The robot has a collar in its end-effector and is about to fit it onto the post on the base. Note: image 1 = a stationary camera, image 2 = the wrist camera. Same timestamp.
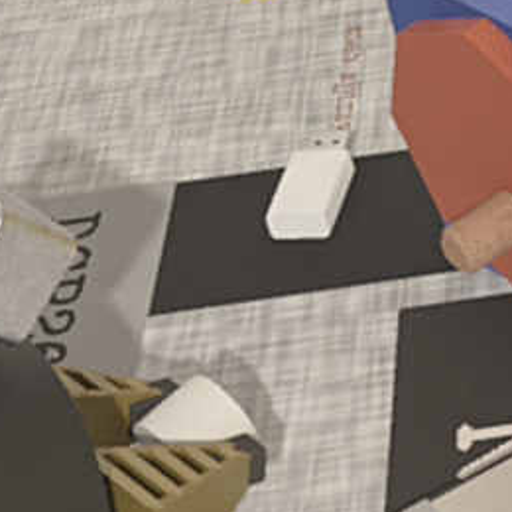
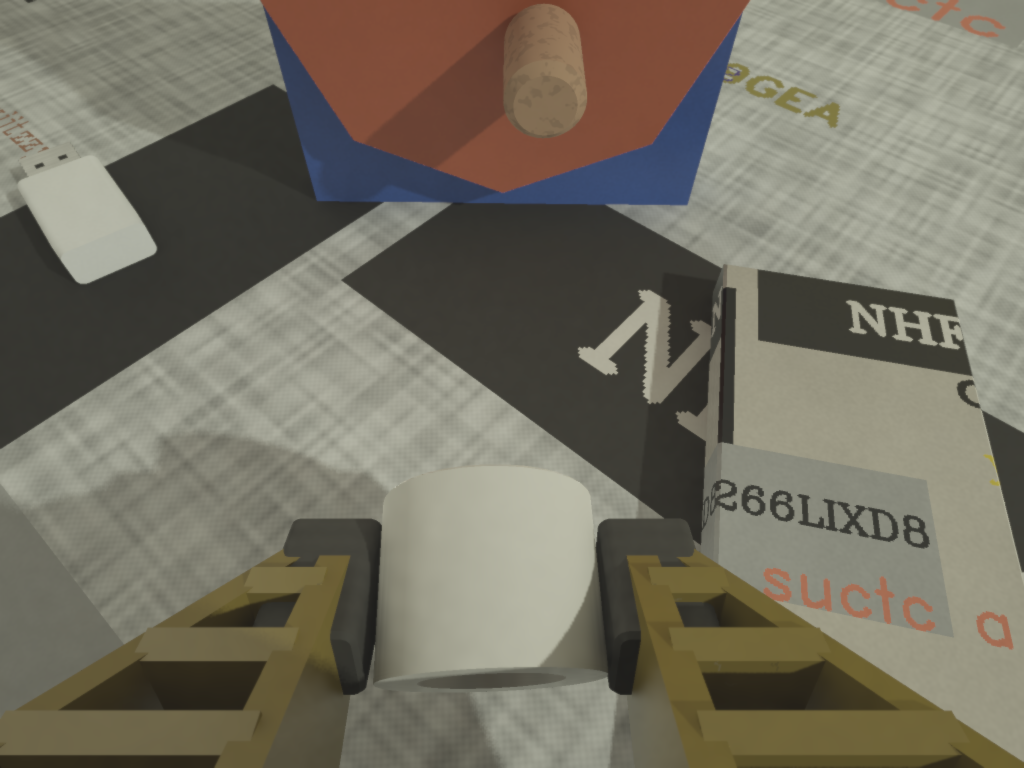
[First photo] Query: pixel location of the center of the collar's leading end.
[226, 410]

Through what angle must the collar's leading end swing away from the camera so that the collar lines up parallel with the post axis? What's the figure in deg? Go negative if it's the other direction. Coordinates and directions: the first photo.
2.5

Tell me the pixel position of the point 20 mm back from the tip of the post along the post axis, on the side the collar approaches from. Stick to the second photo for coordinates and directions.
[549, 185]

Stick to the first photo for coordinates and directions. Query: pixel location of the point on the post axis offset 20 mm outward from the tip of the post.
[393, 296]

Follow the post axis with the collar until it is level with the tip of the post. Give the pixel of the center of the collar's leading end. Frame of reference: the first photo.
[440, 263]

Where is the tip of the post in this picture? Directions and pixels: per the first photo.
[454, 254]

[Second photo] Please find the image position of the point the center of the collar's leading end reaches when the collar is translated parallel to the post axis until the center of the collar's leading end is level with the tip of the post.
[496, 144]

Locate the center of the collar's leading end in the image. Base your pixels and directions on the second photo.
[487, 502]

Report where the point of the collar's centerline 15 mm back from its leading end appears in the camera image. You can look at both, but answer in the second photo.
[491, 646]

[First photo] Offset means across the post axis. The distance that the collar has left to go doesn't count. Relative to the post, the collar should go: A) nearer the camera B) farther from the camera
A

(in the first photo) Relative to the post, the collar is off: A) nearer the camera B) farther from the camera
B

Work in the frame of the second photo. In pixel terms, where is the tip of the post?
[545, 106]

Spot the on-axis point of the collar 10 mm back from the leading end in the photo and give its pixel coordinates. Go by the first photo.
[194, 438]
